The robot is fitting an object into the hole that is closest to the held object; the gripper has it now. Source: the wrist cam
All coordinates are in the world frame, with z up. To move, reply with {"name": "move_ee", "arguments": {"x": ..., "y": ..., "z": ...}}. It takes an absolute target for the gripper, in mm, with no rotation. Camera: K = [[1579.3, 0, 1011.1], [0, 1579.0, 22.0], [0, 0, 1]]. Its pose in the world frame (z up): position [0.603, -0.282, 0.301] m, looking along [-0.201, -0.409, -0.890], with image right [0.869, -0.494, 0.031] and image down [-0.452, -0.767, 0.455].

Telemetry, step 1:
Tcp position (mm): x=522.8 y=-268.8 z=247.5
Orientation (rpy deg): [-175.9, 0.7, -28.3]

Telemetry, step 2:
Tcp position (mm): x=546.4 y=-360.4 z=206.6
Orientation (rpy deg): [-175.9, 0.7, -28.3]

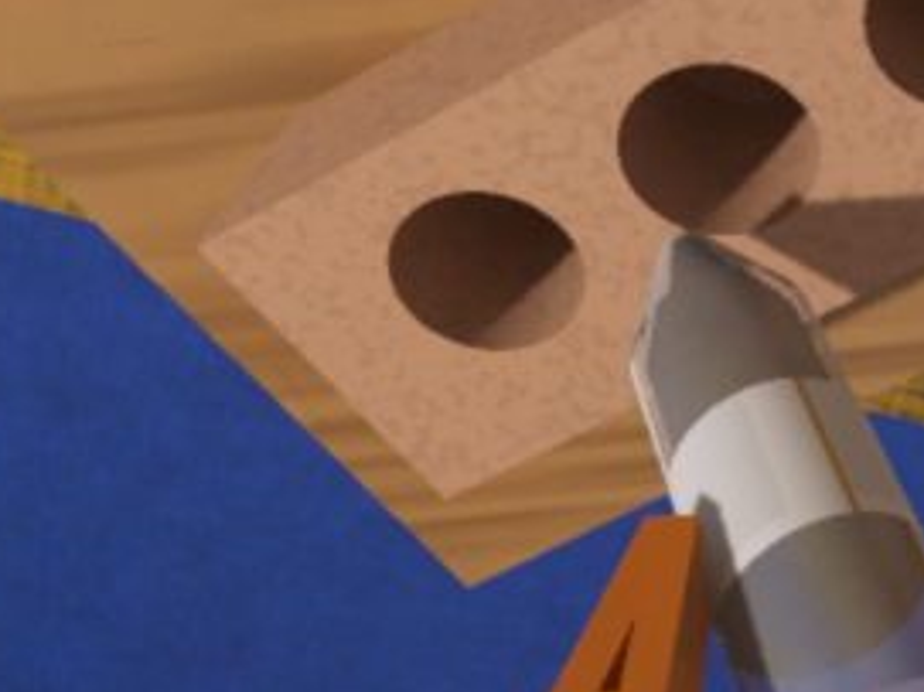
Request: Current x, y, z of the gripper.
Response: x=546.4 y=-360.4 z=206.6
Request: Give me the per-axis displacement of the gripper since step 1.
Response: x=23.6 y=-91.6 z=-40.9
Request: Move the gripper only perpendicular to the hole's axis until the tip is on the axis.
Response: {"name": "move_ee", "arguments": {"x": 552.3, "y": -356.3, "z": 206.6}}
